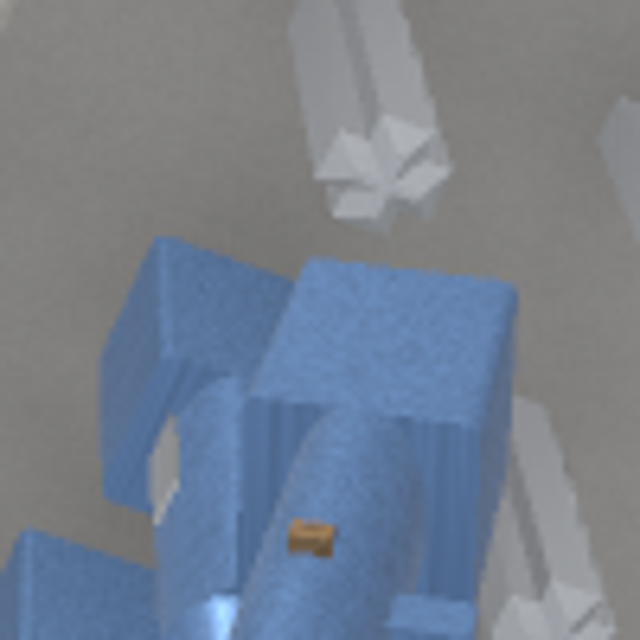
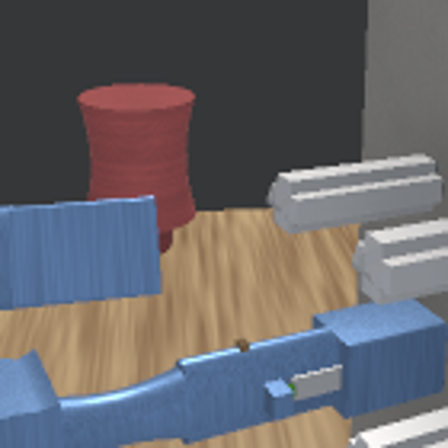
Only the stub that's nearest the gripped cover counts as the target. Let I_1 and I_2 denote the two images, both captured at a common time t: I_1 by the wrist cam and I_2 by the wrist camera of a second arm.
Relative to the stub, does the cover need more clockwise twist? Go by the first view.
Yes.
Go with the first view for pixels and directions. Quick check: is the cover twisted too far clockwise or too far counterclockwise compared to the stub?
counterclockwise
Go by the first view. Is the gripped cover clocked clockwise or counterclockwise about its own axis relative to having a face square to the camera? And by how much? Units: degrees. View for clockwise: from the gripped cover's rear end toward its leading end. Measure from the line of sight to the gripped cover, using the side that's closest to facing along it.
counterclockwise, 14°
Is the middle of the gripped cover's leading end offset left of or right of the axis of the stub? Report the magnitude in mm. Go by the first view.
left, 2 mm
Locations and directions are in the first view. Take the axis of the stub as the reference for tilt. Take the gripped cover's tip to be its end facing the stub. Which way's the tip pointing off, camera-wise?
Away from the camera.
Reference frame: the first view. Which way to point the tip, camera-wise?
Toward the camera.
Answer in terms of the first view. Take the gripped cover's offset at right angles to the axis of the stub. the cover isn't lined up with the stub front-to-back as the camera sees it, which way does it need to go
forward, toward the camera
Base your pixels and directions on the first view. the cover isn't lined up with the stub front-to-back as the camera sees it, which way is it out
back, away from the camera
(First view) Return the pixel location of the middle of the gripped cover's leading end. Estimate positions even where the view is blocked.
(405, 366)
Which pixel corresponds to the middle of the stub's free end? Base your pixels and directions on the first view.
(386, 186)
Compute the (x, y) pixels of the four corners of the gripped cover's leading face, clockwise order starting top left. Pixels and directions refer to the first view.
(303, 254), (519, 280), (508, 477), (296, 448)
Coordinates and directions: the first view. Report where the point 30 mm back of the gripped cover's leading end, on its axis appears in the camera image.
(338, 574)
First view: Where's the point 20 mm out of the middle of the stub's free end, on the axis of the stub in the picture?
(415, 310)
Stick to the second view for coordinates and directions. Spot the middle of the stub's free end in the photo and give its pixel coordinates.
(274, 205)
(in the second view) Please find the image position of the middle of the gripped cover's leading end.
(158, 244)
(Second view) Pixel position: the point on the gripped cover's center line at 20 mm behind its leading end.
(34, 255)
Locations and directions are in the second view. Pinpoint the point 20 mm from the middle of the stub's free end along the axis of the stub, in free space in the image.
(167, 221)
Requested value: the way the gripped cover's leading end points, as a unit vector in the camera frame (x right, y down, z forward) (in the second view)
[0.97, -0.07, 0.23]
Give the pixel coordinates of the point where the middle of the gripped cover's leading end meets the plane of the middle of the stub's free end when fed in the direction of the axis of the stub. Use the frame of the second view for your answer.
(275, 225)
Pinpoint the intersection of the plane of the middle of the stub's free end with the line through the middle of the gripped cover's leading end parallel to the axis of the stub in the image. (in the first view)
(375, 226)
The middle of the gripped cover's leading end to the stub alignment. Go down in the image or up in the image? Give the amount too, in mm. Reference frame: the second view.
up, 4 mm
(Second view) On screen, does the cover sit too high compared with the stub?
No
